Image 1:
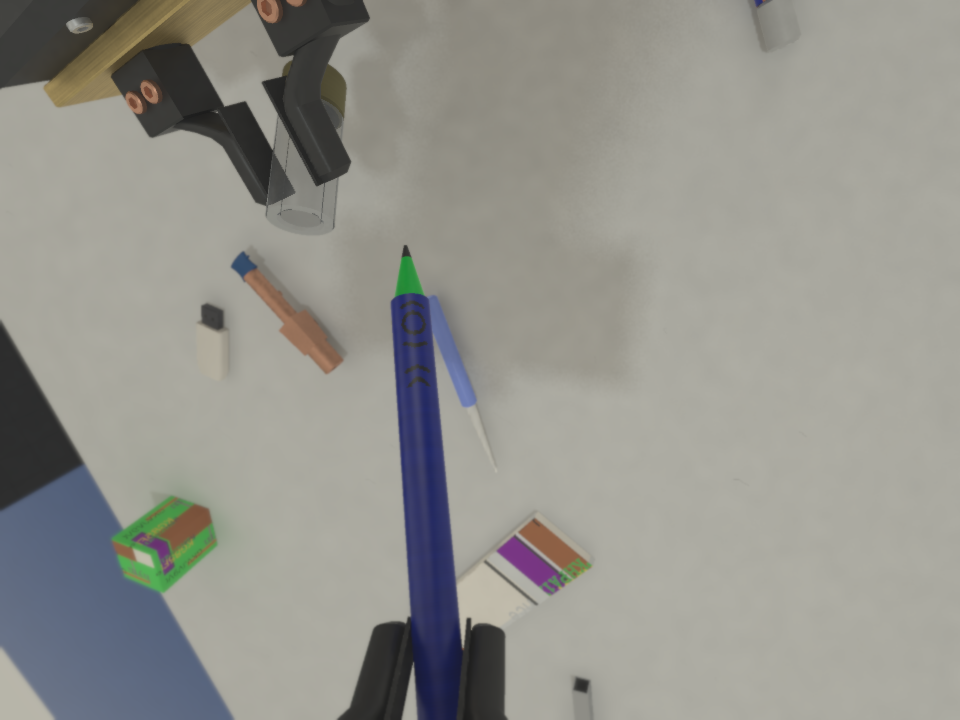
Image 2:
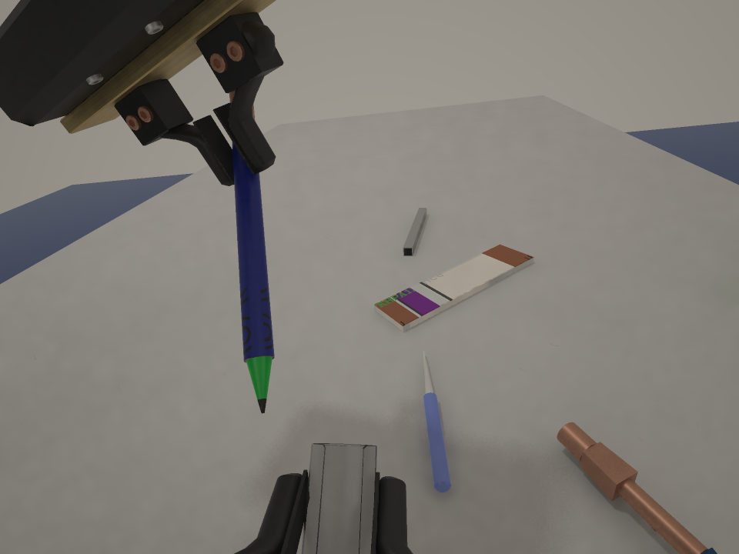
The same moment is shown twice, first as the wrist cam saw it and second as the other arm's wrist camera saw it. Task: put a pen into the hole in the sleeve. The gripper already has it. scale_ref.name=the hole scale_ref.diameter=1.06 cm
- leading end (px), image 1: (405, 245)
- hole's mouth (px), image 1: (300, 221)
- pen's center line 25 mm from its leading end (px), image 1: (412, 332)
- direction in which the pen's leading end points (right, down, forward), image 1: [-0.13, -0.92, 0.37]
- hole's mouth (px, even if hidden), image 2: (344, 444)
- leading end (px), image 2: (263, 413)
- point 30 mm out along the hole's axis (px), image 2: (351, 337)
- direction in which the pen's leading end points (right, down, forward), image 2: [0.18, 0.91, -0.37]
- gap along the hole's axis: 8.7 mm
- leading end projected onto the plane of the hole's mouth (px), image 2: (258, 443)
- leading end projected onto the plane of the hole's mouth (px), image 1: (407, 215)
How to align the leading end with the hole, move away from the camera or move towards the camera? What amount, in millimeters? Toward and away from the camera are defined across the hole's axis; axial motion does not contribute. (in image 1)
12.4 mm away
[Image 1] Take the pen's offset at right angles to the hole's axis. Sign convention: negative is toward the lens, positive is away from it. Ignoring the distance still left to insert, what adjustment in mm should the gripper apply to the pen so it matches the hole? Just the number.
12.4
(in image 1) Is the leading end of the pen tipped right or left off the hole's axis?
left
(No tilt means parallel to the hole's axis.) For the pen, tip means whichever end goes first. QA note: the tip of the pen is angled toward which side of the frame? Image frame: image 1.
Left
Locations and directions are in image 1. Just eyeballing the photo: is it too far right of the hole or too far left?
It's too far right.
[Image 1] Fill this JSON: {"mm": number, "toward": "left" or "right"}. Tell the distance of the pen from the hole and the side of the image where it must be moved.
{"mm": 27.3, "toward": "left"}
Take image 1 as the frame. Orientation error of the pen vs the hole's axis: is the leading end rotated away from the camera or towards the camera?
away
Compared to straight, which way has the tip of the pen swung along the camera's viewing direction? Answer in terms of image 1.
Away from the camera
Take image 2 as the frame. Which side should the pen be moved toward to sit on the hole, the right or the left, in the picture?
right
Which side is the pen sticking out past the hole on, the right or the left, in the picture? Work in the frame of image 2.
left
